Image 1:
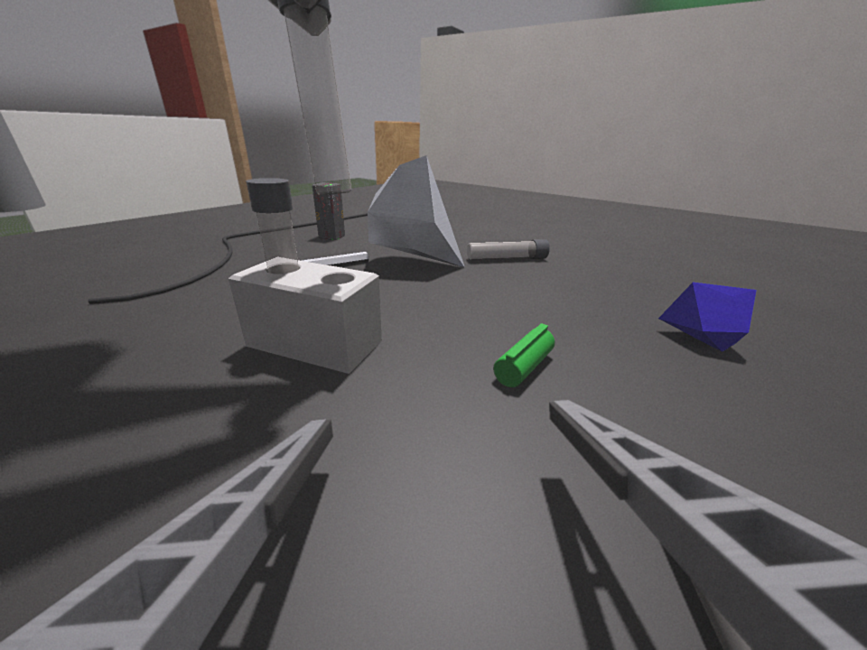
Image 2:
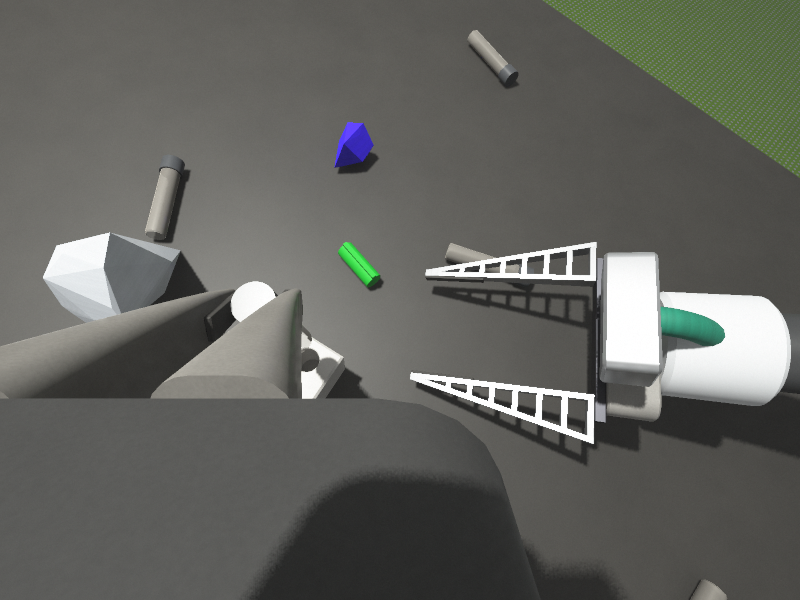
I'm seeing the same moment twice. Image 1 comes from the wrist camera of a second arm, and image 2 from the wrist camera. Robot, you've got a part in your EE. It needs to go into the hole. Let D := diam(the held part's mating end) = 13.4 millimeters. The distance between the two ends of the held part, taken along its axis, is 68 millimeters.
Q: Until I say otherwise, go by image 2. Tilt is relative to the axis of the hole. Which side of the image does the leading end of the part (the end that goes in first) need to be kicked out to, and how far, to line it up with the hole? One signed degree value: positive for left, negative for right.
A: 6°
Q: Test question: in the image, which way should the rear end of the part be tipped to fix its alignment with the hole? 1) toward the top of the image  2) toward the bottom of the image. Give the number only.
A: 1
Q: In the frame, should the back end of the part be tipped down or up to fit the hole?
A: up
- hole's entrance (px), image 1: [337, 277]
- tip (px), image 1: [334, 193]
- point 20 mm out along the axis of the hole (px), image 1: [332, 232]
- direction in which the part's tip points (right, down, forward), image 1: [0.06, 0.92, 0.40]
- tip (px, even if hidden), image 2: [299, 340]
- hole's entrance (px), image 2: [307, 359]
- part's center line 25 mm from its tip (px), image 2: [286, 329]
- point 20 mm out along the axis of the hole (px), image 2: [303, 351]
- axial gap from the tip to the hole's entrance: 35.2 mm
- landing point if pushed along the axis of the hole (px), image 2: [307, 356]
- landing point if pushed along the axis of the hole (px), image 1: [342, 277]
